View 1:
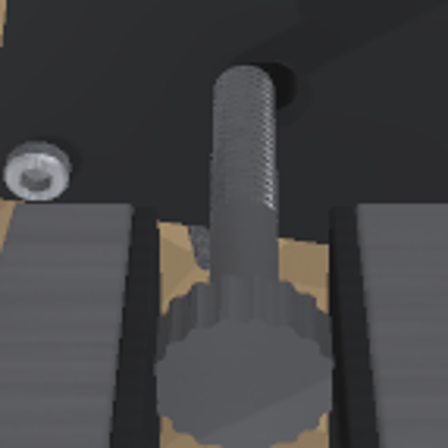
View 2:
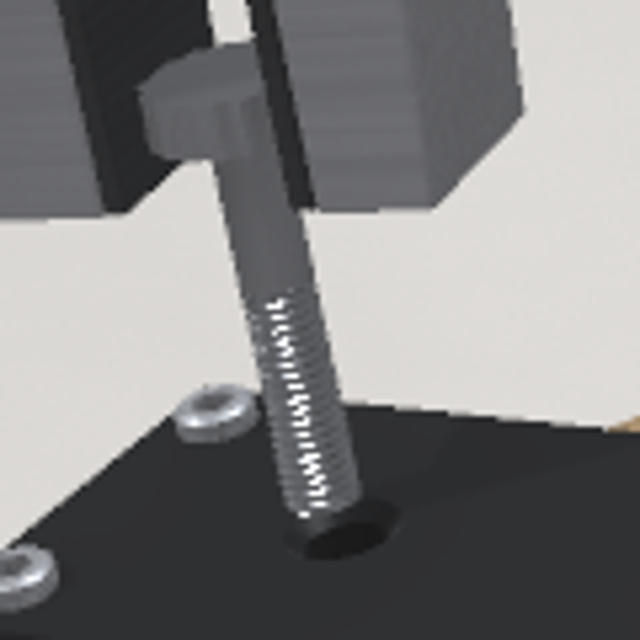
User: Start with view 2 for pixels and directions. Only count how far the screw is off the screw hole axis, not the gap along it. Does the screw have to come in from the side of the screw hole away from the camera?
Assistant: Yes

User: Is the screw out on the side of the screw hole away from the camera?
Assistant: Yes

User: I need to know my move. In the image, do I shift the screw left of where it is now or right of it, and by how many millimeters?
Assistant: Right of it, 0.8 mm

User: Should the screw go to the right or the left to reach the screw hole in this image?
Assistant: The right

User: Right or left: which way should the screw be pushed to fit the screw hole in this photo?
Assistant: It should be pushed to the right.

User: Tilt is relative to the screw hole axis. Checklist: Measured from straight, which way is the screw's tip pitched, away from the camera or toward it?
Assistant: The tip is pitched 2° toward the camera.

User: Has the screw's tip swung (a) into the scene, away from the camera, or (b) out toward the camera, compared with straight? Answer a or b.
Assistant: b

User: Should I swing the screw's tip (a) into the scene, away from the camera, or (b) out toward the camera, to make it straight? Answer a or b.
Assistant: a
